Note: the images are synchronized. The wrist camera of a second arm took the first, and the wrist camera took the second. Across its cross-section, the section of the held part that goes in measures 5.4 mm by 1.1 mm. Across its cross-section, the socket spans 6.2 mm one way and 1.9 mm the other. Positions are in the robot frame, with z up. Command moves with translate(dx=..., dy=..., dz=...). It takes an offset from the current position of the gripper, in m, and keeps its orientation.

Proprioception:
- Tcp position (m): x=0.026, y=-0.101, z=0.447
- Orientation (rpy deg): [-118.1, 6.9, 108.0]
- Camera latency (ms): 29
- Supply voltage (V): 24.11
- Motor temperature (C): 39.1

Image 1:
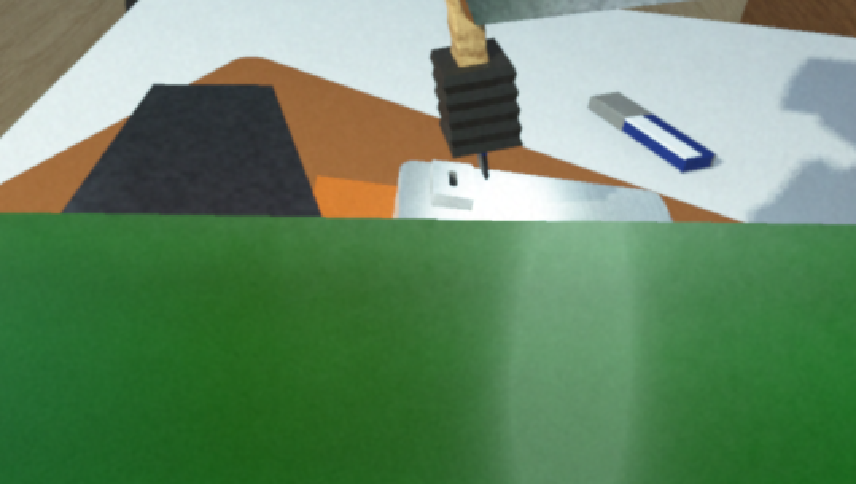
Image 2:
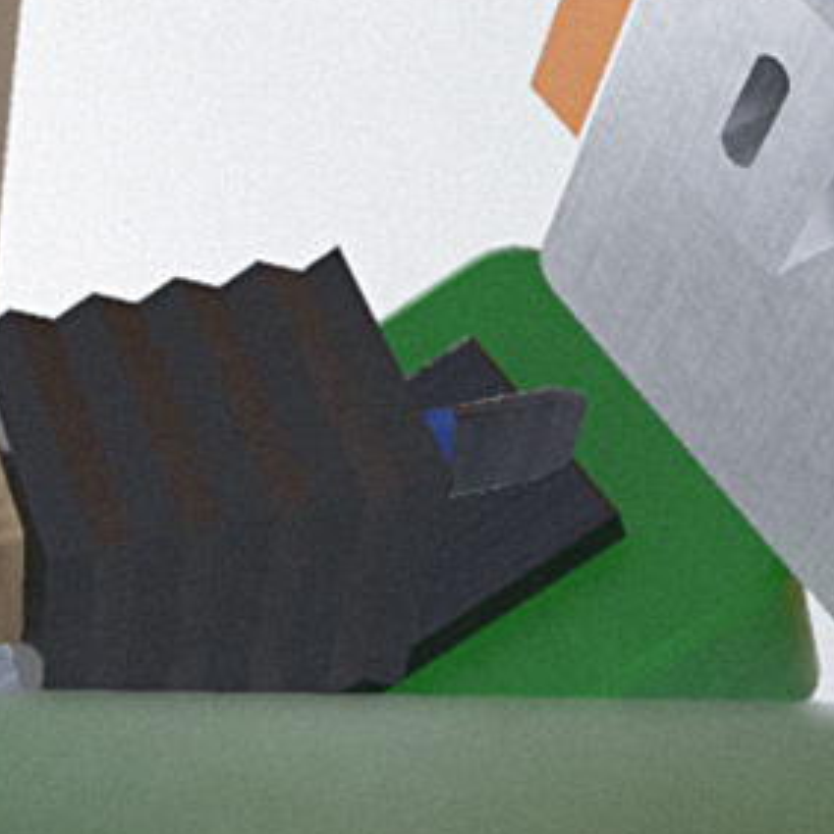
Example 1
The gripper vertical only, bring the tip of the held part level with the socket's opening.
translate(dx=0.000, dy=0.000, dz=-0.008)

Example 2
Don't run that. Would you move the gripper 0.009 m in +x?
translate(dx=0.009, dy=0.000, dz=0.000)

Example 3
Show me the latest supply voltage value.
24.11 V
